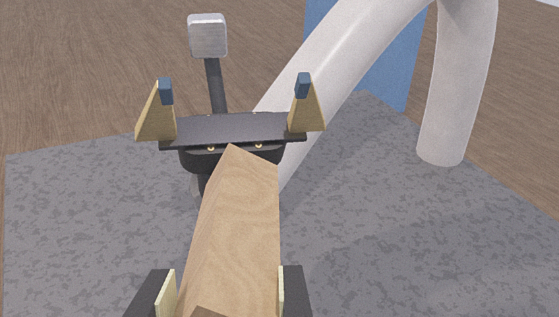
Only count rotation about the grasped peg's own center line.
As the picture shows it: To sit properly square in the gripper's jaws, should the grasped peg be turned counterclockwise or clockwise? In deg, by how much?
30° counterclockwise
